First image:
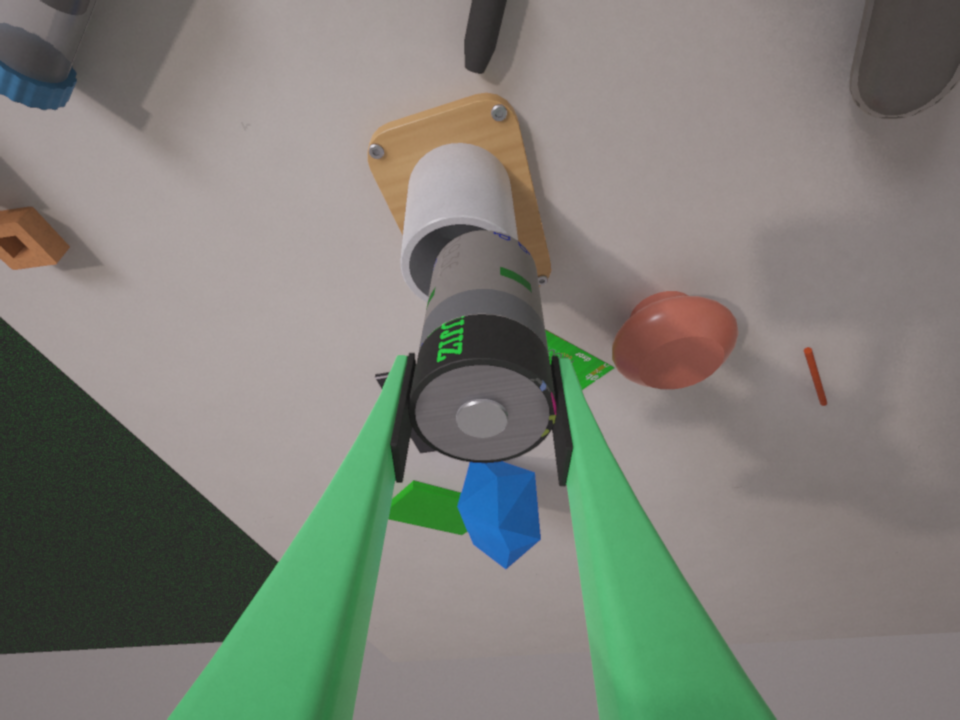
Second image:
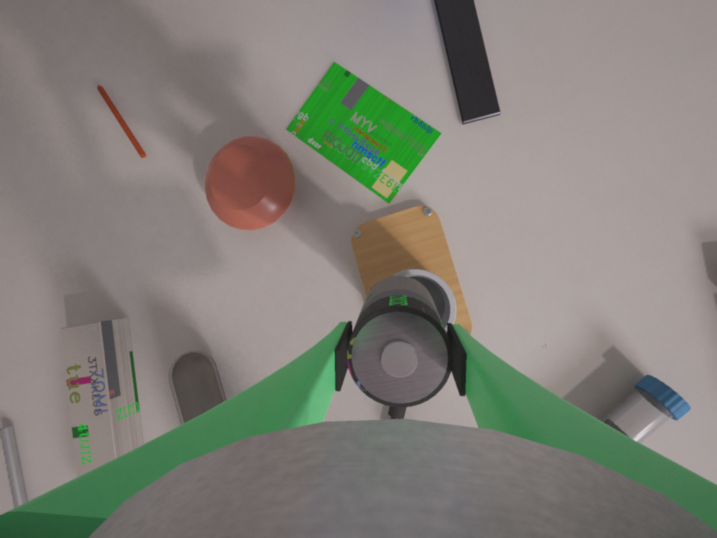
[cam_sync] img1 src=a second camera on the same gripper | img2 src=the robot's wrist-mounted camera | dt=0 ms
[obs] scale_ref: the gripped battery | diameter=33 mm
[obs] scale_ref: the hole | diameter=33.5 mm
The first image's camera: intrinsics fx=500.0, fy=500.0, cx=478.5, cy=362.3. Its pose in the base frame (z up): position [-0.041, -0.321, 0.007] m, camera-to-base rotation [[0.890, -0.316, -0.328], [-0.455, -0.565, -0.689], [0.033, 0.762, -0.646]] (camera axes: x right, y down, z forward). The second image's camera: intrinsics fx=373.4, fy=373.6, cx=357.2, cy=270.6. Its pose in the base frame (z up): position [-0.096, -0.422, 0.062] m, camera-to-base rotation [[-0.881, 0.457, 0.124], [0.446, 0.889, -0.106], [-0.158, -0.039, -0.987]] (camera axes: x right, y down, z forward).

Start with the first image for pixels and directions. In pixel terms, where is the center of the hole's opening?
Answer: [460, 268]
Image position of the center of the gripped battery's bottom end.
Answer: [484, 278]
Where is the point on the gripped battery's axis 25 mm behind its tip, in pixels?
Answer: [484, 323]
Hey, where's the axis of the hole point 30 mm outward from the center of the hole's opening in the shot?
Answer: [461, 335]
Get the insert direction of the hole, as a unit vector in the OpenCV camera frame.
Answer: [-0.03, -0.76, 0.65]
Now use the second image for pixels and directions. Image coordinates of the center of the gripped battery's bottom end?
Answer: [398, 310]
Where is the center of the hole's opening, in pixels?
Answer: [414, 309]
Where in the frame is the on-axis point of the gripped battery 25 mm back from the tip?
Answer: [398, 325]
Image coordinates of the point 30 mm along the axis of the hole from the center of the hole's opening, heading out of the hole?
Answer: [414, 313]
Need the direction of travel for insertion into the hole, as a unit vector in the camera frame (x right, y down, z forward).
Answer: [0.16, 0.04, 0.99]
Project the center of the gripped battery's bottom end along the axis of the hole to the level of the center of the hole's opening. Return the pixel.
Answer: [399, 309]
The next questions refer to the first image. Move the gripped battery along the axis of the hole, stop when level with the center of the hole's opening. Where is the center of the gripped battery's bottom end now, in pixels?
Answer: [484, 267]
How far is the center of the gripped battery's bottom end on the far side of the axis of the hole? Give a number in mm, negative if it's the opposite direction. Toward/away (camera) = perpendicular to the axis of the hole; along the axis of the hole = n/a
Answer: 0.0
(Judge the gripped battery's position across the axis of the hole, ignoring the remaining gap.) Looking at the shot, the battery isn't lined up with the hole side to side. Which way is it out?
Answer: Right
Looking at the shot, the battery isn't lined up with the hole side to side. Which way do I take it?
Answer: Left
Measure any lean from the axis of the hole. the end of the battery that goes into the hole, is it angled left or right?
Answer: right
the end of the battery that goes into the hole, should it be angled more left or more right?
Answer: left
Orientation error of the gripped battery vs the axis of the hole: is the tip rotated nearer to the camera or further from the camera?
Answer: further
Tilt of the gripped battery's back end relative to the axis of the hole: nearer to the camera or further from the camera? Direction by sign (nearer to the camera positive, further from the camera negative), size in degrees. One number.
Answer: 10
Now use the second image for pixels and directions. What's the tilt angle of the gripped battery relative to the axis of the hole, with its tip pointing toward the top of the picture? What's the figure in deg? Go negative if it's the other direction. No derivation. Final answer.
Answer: 10
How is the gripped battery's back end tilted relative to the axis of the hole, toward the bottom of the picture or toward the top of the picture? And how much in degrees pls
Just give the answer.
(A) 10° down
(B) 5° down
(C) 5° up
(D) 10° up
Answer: A
